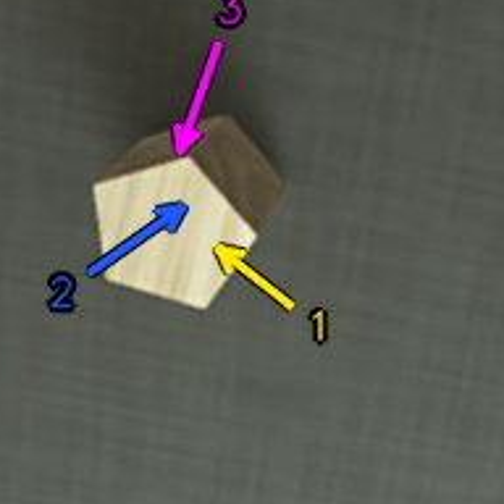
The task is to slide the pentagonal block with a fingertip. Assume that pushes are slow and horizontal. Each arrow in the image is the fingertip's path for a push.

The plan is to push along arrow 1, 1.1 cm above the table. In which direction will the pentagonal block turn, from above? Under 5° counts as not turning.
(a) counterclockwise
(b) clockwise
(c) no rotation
b
